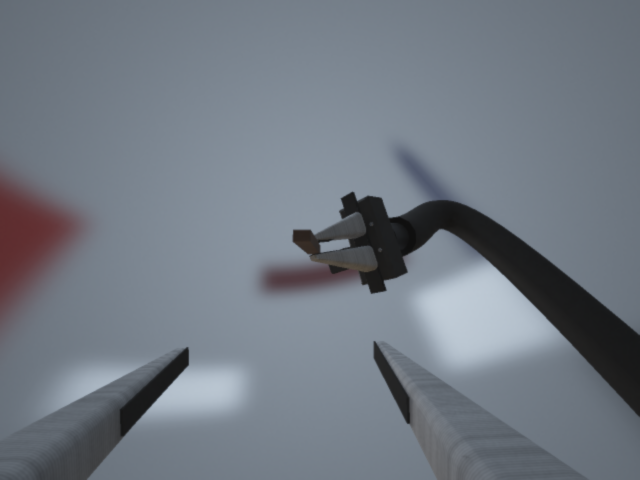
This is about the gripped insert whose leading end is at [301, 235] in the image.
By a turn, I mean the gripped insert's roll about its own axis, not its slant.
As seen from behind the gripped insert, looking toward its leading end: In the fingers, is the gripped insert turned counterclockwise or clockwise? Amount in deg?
Counterclockwise, 17 degrees
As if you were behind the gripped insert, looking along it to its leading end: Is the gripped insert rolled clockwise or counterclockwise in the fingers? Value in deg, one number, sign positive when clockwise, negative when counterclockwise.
-17
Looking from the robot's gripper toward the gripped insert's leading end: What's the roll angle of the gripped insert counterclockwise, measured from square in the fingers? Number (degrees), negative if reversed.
17
